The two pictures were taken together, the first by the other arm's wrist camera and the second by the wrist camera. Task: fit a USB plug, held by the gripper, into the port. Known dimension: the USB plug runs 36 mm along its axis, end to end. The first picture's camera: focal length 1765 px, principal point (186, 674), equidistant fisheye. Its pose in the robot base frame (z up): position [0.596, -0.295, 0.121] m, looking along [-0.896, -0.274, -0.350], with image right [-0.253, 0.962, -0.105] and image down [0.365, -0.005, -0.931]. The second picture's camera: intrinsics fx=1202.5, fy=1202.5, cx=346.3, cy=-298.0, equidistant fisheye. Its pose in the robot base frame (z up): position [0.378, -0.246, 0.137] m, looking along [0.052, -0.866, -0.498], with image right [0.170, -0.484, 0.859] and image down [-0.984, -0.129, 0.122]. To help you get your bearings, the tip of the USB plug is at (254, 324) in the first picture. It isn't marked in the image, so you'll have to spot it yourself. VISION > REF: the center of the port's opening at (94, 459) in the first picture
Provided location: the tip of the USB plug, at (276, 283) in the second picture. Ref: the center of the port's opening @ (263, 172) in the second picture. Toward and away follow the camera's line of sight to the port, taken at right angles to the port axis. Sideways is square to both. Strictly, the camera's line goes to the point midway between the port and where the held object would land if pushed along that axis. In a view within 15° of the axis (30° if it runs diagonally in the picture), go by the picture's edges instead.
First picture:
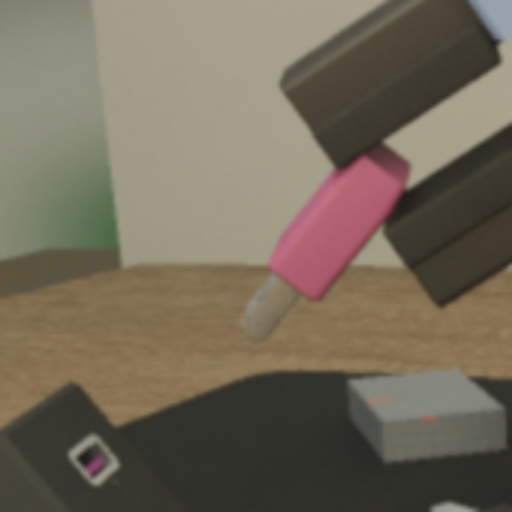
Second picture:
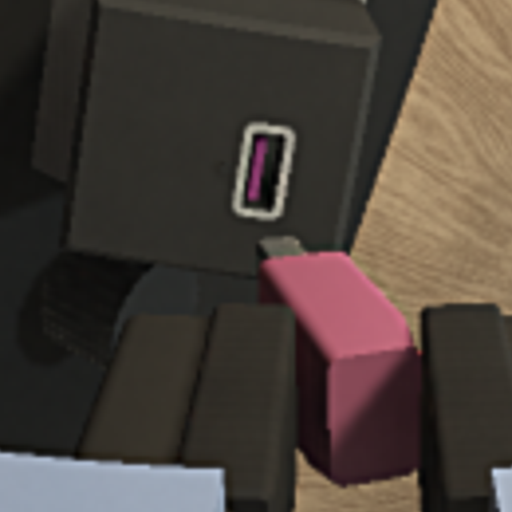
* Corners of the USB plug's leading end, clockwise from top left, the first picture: (248, 303), (270, 319), (260, 345), (237, 329)
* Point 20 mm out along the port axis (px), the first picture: (178, 389)
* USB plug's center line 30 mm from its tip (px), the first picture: (364, 187)
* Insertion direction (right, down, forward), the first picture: [-0.73, 0.54, 0.43]
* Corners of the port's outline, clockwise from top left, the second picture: (253, 130), (287, 135), (273, 212), (240, 207)
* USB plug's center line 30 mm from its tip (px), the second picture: (355, 391)
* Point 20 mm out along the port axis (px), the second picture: (268, 223)
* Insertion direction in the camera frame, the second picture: [-0.10, 0.04, 0.99]
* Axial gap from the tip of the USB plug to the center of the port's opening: 37 mm
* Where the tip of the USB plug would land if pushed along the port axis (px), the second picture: (265, 176)
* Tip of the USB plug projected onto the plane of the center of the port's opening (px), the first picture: (94, 457)
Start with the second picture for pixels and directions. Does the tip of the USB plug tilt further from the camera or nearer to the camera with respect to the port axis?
Further
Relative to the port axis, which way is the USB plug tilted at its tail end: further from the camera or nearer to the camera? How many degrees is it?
Nearer, 3°
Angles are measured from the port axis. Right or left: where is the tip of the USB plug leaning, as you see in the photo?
left
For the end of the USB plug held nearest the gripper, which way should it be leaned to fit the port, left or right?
left
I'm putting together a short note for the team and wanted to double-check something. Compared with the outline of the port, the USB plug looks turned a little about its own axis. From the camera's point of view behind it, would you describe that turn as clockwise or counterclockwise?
Counterclockwise
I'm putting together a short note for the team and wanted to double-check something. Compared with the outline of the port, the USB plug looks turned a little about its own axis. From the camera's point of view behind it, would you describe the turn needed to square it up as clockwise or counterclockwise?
Clockwise
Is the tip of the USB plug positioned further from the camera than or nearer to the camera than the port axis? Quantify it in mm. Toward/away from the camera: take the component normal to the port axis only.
Further, 1 mm
